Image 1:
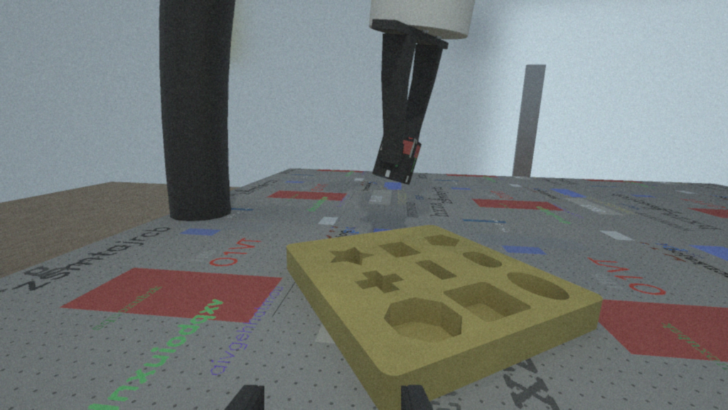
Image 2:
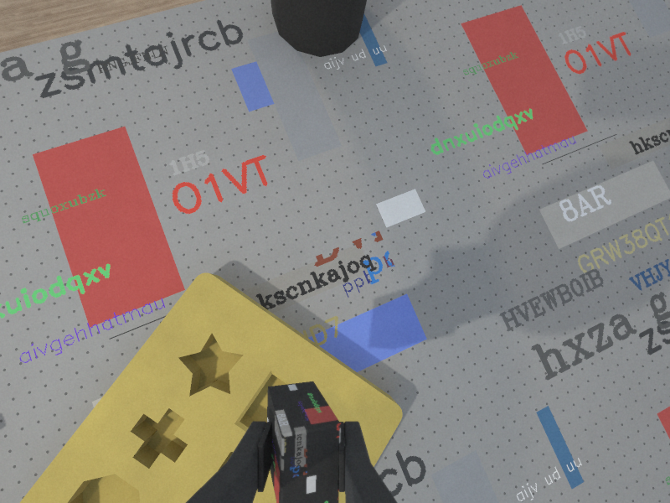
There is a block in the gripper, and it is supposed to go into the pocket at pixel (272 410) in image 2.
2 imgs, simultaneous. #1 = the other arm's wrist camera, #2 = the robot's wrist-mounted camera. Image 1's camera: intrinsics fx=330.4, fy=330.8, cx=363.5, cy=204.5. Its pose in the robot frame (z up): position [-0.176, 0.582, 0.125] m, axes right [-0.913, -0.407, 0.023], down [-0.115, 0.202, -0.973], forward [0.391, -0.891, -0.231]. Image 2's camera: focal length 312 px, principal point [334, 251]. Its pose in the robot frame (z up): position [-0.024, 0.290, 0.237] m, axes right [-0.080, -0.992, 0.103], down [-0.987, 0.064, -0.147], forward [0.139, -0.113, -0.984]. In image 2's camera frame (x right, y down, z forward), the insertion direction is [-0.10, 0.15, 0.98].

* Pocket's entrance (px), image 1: [399, 247]
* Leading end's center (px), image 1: [390, 179]
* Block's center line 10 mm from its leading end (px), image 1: [393, 169]
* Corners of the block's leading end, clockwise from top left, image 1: [372, 174], [401, 182], [408, 184], [381, 177]
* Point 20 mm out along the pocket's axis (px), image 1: [400, 226]
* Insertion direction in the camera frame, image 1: [-0.02, 0.97, 0.23]
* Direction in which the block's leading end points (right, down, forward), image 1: [-0.28, 0.96, 0.09]
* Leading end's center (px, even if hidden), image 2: [290, 414]
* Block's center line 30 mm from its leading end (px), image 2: [305, 454]
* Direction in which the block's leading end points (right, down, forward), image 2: [-0.33, -0.02, 0.94]
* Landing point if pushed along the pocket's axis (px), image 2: [293, 382]
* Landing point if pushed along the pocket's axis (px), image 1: [388, 240]

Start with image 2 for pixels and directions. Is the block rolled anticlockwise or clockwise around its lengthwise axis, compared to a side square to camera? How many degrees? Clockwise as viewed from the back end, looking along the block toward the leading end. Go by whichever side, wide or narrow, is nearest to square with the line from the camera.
Clockwise, 21°

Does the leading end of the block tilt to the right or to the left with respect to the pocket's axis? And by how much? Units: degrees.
Left, 15°

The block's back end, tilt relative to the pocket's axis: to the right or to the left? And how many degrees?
Right, 15°

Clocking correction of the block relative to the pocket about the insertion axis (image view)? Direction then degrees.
CW 35 deg

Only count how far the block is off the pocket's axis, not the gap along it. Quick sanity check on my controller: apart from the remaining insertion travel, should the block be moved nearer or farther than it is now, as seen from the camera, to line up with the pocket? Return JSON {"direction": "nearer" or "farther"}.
{"direction": "farther"}

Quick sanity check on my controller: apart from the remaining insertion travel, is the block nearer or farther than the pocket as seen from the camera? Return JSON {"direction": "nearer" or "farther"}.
{"direction": "nearer"}

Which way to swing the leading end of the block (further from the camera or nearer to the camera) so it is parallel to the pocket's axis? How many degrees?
Further, 7°

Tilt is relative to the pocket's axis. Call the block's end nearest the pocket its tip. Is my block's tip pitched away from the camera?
No.
